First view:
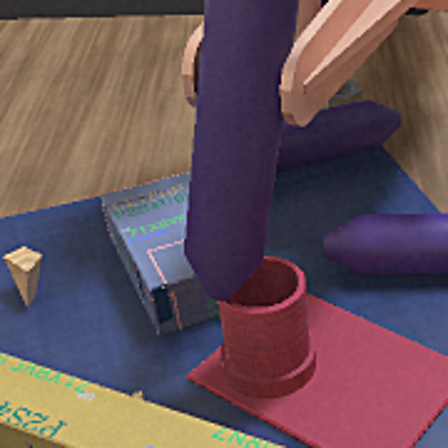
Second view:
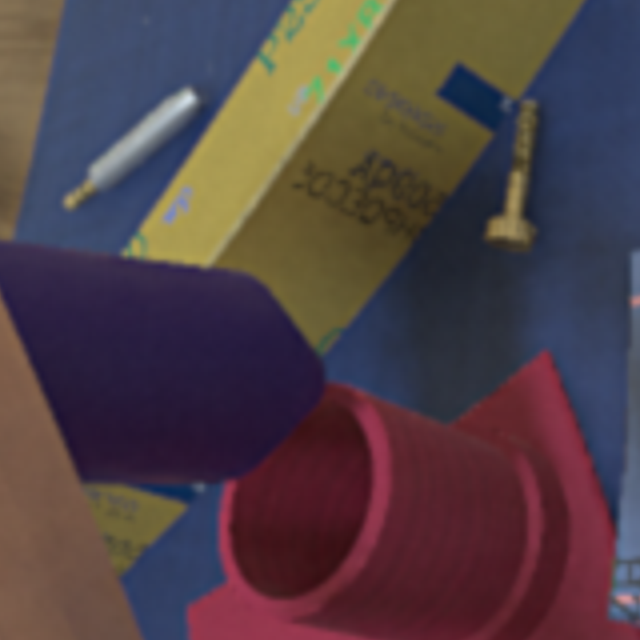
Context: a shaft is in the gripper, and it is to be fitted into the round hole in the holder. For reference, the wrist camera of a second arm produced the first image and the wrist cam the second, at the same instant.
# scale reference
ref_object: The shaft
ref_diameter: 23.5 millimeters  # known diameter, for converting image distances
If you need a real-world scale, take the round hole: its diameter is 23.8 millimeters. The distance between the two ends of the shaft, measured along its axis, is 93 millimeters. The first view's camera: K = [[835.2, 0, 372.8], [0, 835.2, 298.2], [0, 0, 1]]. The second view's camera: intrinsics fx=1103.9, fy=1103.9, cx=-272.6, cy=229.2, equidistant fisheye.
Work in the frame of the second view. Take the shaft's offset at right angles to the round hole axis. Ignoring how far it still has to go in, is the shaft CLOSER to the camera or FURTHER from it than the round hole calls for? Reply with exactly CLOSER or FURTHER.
FURTHER
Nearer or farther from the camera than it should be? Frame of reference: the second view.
farther
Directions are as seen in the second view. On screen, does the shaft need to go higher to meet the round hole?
No
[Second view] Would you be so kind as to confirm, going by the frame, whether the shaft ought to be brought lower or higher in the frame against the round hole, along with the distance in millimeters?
Lower, 13.1 mm
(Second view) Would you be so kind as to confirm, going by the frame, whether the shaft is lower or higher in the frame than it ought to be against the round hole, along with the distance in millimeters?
Higher, 13.1 mm
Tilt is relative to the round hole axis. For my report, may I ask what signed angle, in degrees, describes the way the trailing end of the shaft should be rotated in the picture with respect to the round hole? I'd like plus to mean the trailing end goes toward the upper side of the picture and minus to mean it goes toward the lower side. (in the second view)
+12°
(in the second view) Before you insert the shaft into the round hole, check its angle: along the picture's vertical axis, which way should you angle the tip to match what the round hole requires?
Down
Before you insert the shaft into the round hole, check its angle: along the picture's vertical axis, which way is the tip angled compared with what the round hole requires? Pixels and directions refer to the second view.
Up
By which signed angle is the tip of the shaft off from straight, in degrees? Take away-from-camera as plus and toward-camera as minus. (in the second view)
+8°
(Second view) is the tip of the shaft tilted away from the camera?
yes
